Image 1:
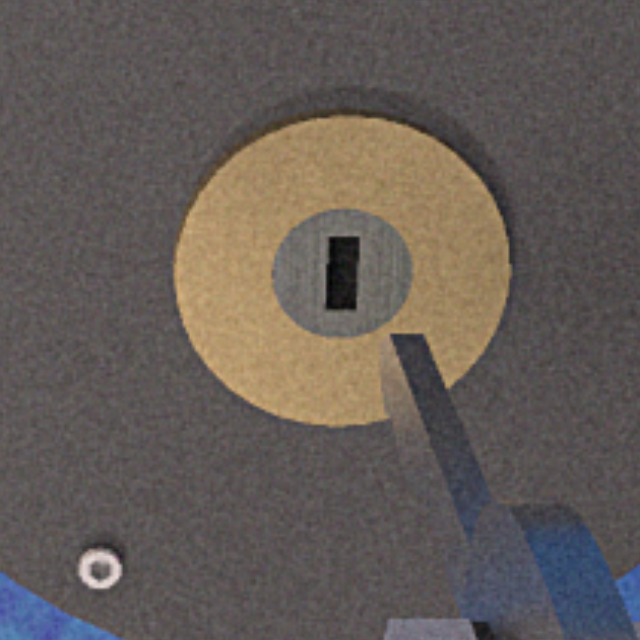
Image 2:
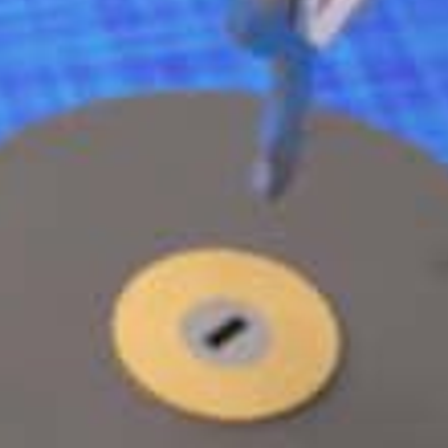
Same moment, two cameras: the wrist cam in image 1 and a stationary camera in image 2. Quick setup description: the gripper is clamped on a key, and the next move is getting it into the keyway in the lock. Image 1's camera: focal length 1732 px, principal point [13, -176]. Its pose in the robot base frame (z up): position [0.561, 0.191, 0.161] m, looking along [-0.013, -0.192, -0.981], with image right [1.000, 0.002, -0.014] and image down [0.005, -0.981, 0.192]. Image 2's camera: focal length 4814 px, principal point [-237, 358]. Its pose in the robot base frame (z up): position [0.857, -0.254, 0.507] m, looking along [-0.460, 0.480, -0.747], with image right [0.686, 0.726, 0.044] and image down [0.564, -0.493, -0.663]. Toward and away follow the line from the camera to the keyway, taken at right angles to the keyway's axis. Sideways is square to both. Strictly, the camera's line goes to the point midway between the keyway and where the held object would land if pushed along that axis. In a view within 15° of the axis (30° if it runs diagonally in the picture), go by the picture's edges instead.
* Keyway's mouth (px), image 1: [342, 273]
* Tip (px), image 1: [396, 355]
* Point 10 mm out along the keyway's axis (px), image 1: [361, 324]
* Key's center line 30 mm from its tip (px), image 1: [489, 601]
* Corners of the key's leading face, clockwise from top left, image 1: [380, 343], [414, 343], [412, 368], [378, 368]
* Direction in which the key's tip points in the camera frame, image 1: [0.02, -0.21, 0.98]
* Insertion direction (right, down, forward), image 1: [0.01, -0.19, 0.98]
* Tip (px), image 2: [270, 193]
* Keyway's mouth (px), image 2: [226, 332]
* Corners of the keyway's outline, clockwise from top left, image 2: [199, 340], [236, 313], [252, 325], [215, 352]
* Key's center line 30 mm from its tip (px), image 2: [294, 37]
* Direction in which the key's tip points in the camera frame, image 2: [-0.02, 0.66, 0.75]
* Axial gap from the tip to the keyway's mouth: 24.8 mm
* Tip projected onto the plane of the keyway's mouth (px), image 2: [249, 314]
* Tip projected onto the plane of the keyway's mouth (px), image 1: [342, 224]
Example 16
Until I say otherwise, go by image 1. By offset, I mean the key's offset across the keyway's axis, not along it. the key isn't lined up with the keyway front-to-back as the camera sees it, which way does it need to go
back, away from the camera
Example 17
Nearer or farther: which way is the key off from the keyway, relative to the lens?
Nearer
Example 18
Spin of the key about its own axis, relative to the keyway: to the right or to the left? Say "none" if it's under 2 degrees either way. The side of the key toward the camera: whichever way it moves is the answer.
none
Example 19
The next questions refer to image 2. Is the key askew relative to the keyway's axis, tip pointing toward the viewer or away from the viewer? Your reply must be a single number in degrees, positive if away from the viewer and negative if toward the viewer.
0.7
